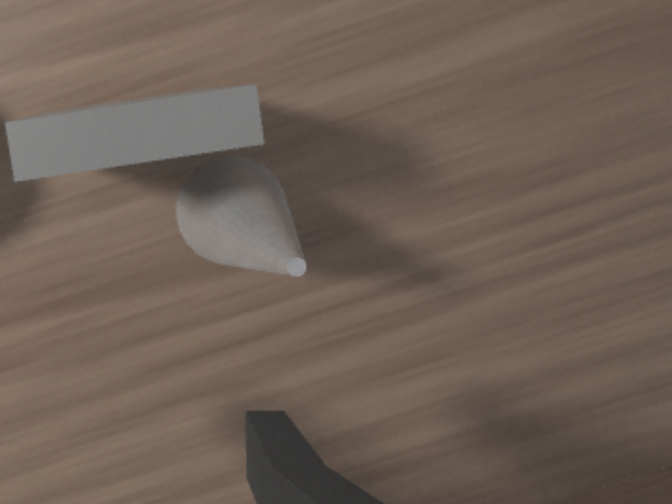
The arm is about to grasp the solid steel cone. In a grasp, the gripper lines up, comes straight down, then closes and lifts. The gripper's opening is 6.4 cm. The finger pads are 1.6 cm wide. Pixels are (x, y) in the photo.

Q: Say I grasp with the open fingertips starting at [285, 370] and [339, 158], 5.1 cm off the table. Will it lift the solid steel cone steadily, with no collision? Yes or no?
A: No
